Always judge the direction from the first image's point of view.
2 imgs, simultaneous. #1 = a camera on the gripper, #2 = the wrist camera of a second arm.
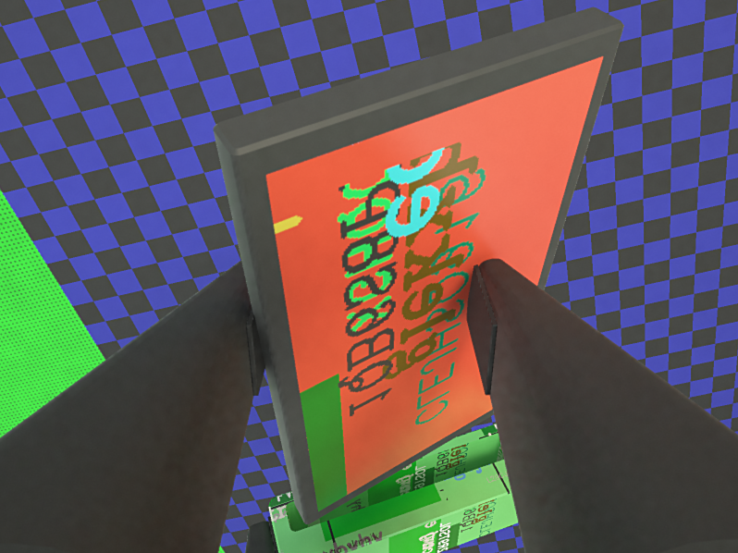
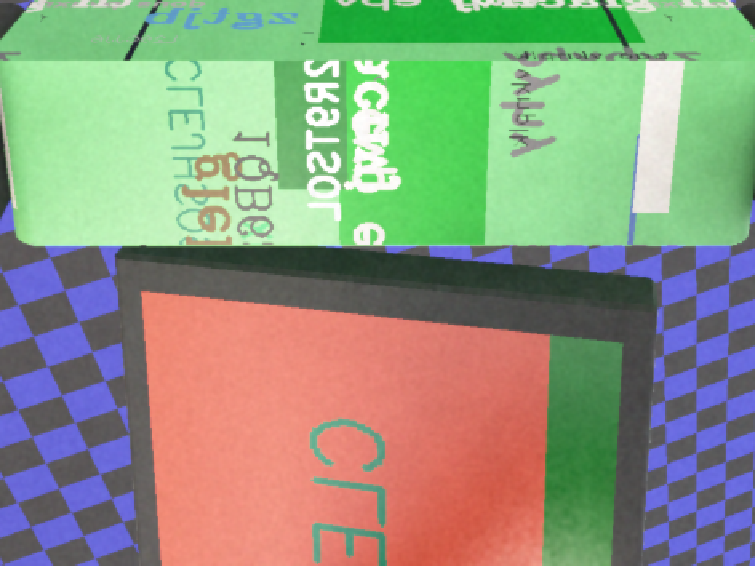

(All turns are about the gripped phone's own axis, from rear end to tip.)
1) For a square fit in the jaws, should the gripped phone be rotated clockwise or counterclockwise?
Clockwise
